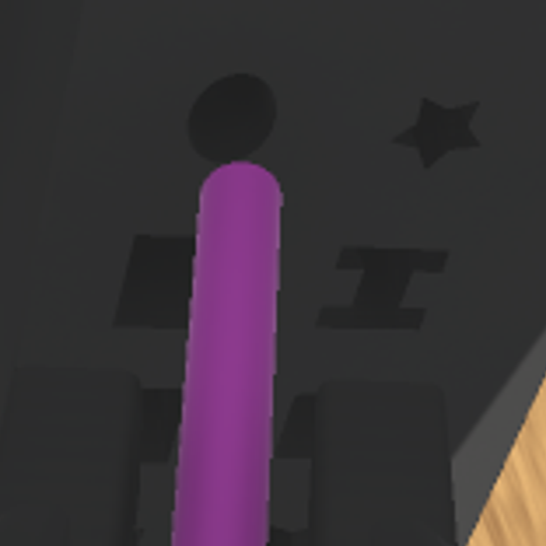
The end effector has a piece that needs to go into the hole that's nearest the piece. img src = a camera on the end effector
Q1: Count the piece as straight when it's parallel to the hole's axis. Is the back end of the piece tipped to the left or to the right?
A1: left
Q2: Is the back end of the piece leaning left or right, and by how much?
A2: Left, 13°
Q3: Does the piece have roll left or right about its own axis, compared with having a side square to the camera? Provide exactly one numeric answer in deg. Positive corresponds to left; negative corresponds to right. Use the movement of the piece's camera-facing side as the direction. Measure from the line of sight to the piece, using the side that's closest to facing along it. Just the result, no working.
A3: -2
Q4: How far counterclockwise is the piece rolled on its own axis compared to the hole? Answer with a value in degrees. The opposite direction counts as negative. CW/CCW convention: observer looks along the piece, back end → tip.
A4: 9
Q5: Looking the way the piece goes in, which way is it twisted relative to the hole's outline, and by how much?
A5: Counterclockwise, 9°
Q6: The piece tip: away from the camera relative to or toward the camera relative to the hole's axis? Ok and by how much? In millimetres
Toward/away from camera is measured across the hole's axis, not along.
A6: Away, 1.8 mm
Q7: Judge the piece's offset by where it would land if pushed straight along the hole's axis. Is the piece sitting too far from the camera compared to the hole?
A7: Yes
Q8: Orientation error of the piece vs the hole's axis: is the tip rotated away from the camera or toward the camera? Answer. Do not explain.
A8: Toward
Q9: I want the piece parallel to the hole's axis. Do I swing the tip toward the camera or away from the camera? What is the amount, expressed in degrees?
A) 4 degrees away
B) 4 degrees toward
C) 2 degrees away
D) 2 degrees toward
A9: A
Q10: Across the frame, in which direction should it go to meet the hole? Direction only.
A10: right
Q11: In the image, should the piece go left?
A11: No
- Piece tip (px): (240, 198)
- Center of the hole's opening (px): (232, 119)
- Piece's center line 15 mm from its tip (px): (230, 367)
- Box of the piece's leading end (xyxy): [200, 162, 281, 232]
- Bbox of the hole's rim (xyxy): [187, 74, 276, 162]
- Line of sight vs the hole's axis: 41 degrees
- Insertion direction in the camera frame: [-0.21, -0.64, 0.74]
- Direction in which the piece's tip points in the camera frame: [0.01, -0.73, 0.68]
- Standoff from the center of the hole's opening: 6.7 mm
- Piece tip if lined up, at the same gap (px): (247, 178)
